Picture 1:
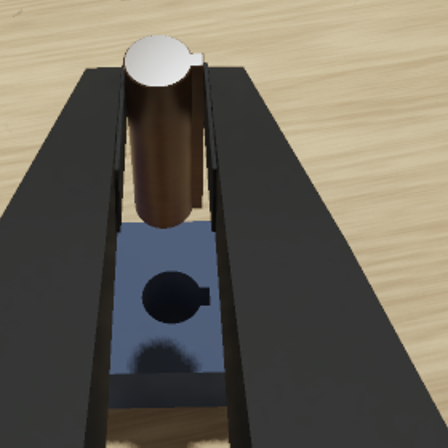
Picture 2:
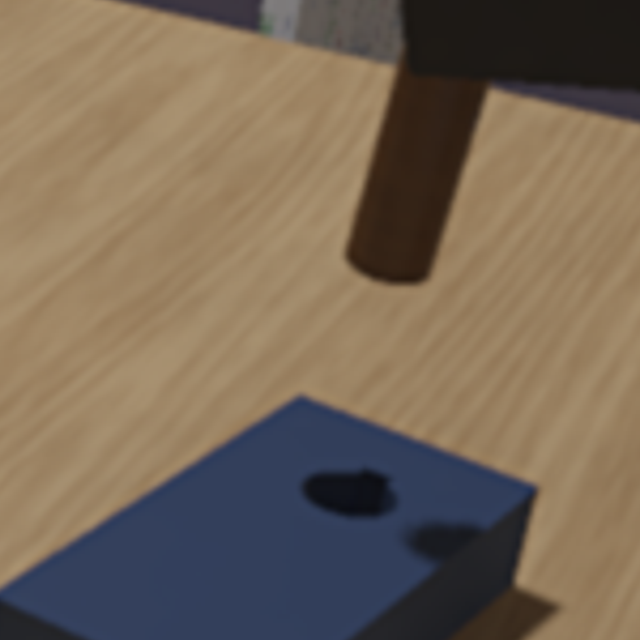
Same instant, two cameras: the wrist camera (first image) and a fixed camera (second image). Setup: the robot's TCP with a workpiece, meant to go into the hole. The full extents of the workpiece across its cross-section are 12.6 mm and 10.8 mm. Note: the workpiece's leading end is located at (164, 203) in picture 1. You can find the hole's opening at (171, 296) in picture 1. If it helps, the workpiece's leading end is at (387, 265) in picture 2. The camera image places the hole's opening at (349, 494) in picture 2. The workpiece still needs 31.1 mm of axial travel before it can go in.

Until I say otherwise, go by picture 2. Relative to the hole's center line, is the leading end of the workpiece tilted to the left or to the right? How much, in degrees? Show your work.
Leading end at (387, 265)
20 mm back along its center line: (434, 107)
If it were straight, that would be at (420, 101)
The difference has a component of 14.4 px to the right
At about 8.92 px/mm, that's 14.4 / 8.92 = 1.6 mm
Its top leans asin(1.6 / 20) = 5° that way, so its leading end points to the left
=> Left, 5 degrees

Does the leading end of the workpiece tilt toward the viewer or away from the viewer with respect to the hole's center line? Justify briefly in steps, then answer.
If it were straight, the workpiece would be seen about 67° from end-on
It's seen about 65° from end-on
Its top leans 67 - 65 = 2° toward the viewer, so its leading end points away from the viewer
=> Away

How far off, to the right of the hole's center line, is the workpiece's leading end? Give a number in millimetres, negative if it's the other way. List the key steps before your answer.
Leading end at (387, 265), hole at (349, 494)
Gap along the axis ≈ 31.1 mm
Pushed straight in, it lands at (339, 495)
Its miss has a component of 9.4 px to the left
Scale that way ≈ 8.08 px/mm
Offset = 9.4 / 8.08 = 1.2 mm
=> -1.2
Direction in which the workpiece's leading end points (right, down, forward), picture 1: [0.02, 0.65, 0.76]
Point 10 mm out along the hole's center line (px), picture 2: (364, 423)
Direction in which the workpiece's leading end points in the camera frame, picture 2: [-0.15, 0.77, 0.62]
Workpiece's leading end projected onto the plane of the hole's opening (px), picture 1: (165, 293)

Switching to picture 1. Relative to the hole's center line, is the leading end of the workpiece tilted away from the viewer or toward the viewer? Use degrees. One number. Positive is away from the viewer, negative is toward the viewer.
5

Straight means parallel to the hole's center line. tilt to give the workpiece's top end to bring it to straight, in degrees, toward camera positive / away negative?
-5°
